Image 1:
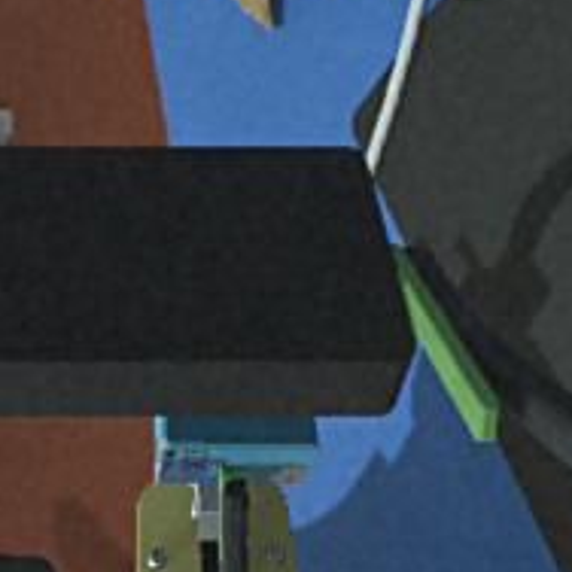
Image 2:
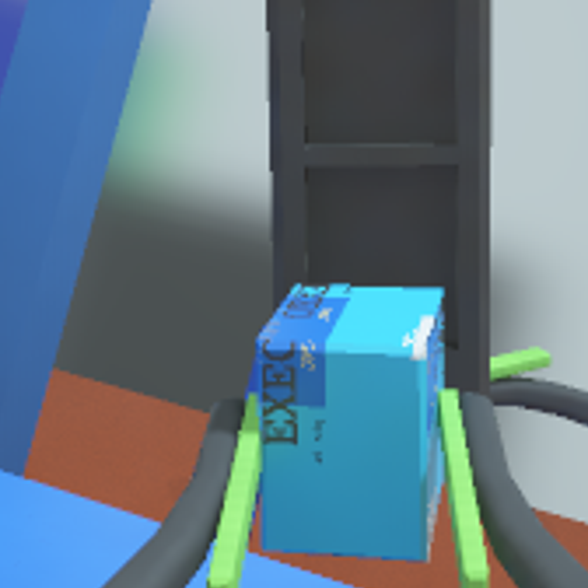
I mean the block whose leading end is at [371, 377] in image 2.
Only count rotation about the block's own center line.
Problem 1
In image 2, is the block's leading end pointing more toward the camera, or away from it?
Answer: away
